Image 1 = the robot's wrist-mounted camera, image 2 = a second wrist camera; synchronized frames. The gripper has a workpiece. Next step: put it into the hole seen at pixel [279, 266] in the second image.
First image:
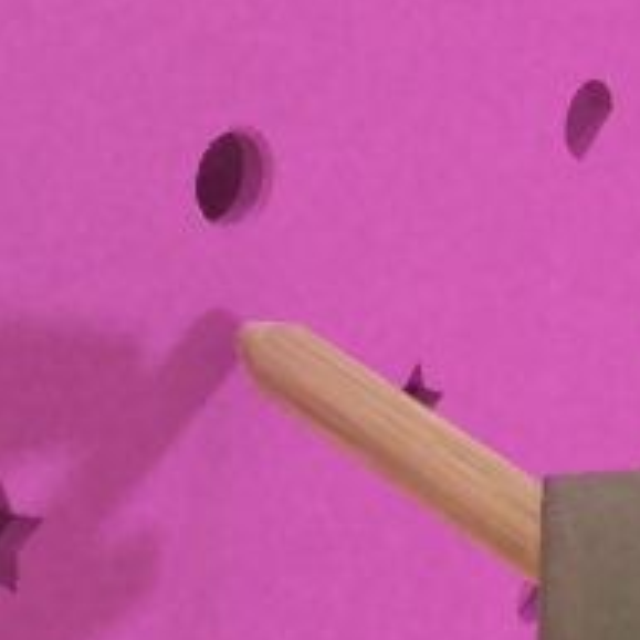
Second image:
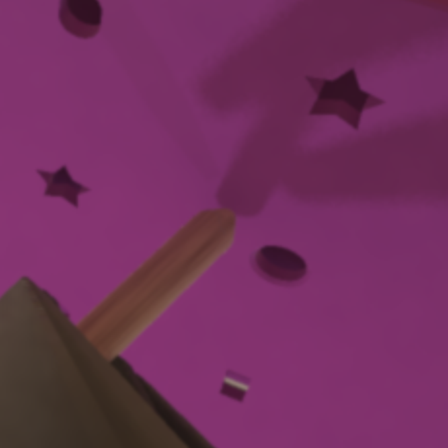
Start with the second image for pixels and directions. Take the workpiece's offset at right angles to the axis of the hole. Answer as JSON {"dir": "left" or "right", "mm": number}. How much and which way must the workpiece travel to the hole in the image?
{"dir": "right", "mm": 8.2}

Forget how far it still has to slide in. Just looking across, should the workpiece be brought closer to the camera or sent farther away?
farther away

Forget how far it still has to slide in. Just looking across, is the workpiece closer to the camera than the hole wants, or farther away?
closer

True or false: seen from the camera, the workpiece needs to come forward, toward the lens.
False

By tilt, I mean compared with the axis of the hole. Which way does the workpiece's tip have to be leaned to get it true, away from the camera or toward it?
Toward

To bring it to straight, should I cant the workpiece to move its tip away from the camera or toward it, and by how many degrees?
Tip toward the camera, 9°

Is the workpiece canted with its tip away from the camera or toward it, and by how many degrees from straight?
Tip away from the camera, 9°

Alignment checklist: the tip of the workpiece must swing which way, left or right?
left

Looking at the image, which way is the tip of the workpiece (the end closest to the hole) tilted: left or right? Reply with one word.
right

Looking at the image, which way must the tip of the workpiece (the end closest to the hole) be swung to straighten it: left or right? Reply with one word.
left
